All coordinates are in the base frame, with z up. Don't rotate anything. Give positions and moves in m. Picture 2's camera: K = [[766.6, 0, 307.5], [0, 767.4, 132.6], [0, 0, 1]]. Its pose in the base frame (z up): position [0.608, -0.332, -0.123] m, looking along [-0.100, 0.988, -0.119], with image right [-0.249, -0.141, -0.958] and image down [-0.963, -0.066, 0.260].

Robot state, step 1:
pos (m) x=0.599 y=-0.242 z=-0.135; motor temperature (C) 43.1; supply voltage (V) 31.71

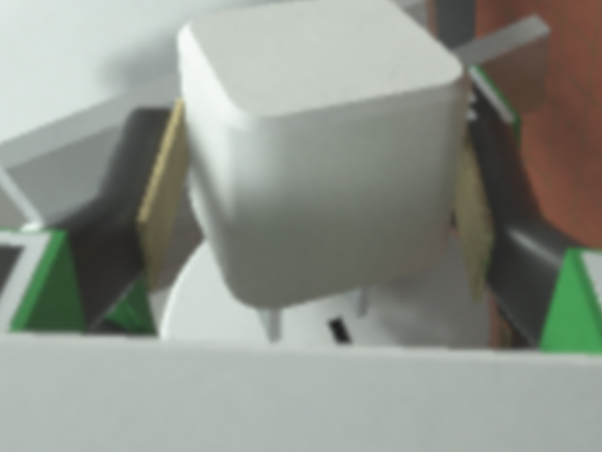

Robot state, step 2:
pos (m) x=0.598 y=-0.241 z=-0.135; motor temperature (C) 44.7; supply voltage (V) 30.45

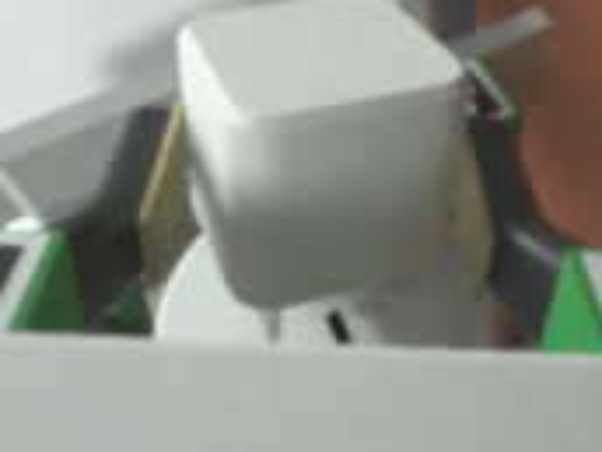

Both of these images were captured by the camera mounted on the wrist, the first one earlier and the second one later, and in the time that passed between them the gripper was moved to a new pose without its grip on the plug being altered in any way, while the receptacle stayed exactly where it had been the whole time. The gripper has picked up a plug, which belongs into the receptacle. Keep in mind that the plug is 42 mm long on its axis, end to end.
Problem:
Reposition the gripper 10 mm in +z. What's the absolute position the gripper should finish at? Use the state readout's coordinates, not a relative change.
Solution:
x=0.598 y=-0.241 z=-0.125
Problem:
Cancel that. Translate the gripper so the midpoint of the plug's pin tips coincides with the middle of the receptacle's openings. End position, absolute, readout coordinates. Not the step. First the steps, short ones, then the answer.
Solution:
Now at x=0.598 y=-0.241 z=-0.135
Move by x=-0.005 y=0.000 z=0.003
x: 0.598 - 0.005 = 0.593
y: -0.241 + 0.000 = -0.241
z: -0.135 + 0.003 = -0.132
Final answer: x=0.593 y=-0.241 z=-0.132
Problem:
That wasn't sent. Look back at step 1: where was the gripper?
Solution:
x=0.599 y=-0.242 z=-0.135
